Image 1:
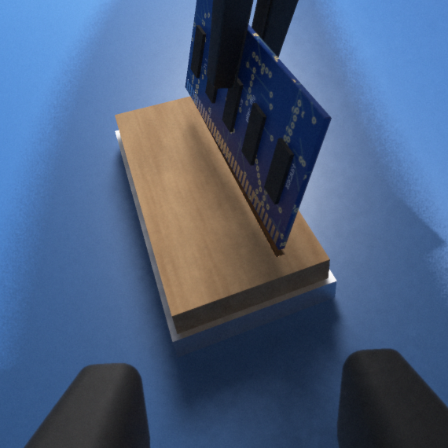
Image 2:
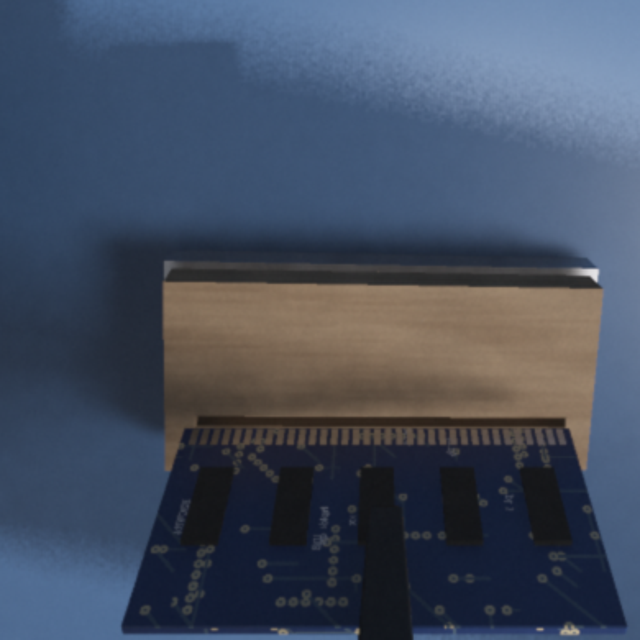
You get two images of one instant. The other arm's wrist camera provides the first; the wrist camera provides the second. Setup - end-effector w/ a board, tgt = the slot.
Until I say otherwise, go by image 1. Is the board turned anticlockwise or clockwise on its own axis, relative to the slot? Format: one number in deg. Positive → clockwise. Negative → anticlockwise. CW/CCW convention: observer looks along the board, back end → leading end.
-3

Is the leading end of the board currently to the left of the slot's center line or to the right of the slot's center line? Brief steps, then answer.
Leading end at (226, 154), slot at (231, 164)
Gap along the axis ≈ 5.9 mm
Pushed straight in, it lands at (227, 169)
Its miss has a component of 4.1 px to the left
Scale that way ≈ 3.4 px/mm
Offset = 4.1 / 3.4 = 1.2 mm
Final answer: left

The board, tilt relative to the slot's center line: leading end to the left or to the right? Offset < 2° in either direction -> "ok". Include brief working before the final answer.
Leading end at (226, 154)
30 mm back along its center line: (246, 59)
If it were straight, that would be at (214, 60)
The difference has a component of 31.6 px to the right
At about 4.08 px/mm, that's 31.6 / 4.08 = 7.7 mm
Its back end leans asin(7.7 / 30) = 15° that way, so its leading end points to the left
Final answer: left

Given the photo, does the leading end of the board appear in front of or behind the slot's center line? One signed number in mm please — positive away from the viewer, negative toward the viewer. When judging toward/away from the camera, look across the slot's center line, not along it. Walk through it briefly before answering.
Image 1: leading end at (226, 154), slot at (231, 164)
Image 2: leading end at (376, 431), slot at (383, 422)
Let g be the gap along the axis, d the offset away from image 1's camera, and s the offset to the right in image 1
s ≈ -1.2 mm
In image 1 it looks 3.1 mm out along the axis: 0.76 g + 0.65 d = 3.1
In image 2 it looks -1.4 mm across the axis (right is positive): 0.92 d - 0.38 s = -1.4
Solving: g = 5.8 mm, d = -2.0 mm
Final answer: -2.0

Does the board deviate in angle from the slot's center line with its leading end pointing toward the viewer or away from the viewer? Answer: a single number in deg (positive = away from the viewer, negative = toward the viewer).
-1
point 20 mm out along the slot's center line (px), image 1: (225, 108)
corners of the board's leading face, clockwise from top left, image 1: (186, 89), (190, 89), (281, 244), (275, 245)
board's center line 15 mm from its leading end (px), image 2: (376, 498)
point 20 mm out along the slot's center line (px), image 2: (390, 485)
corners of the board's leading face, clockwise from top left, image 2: (192, 427), (561, 427), (560, 434), (193, 434)
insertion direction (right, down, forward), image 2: [-0.06, -0.18, 0.98]
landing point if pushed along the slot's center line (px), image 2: (375, 414)
